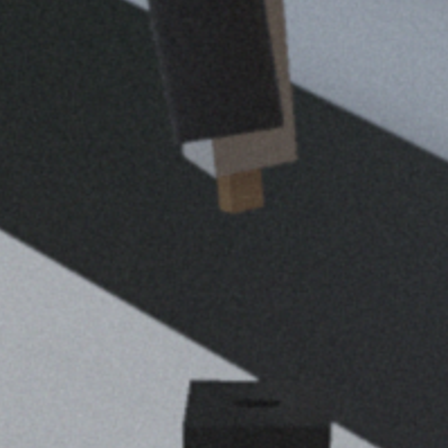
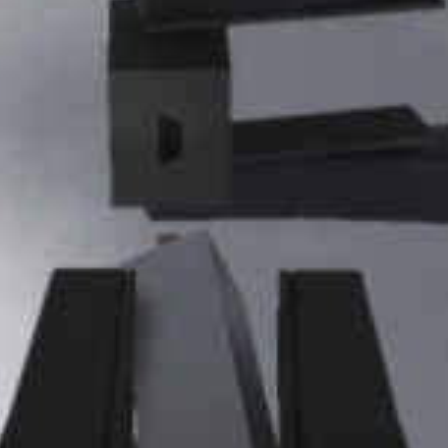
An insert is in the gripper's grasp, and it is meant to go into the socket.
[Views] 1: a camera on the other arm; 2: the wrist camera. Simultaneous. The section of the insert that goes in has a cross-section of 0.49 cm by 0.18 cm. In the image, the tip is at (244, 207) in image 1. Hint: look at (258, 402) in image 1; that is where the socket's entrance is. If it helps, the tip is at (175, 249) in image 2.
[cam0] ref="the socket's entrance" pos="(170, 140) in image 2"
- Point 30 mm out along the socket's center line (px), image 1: (257, 140)
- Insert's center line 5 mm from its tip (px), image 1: (240, 162)
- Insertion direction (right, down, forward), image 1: [-0.01, 0.92, 0.39]
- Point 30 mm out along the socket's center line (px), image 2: (176, 272)
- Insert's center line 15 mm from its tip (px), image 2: (191, 339)
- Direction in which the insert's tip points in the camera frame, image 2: [-0.15, -0.54, 0.83]
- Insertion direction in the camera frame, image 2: [-0.08, -0.47, 0.88]
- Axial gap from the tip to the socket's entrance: 0.0228 m
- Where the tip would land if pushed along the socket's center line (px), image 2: (171, 151)
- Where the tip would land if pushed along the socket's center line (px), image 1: (245, 402)
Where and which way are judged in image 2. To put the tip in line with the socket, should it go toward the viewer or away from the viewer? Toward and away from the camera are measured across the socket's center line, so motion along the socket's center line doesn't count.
Toward
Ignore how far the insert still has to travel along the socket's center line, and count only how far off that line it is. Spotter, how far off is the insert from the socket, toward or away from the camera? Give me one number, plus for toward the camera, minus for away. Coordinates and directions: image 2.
-1.4 mm
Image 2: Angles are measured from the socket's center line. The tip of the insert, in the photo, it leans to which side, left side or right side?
left
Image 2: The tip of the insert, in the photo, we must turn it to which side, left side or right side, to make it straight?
right
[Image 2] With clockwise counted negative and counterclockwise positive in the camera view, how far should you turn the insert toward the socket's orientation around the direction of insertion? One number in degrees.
-24°
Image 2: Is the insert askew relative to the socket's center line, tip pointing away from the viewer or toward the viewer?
Toward
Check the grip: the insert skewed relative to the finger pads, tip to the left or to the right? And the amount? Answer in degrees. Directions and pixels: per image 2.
7 deg left
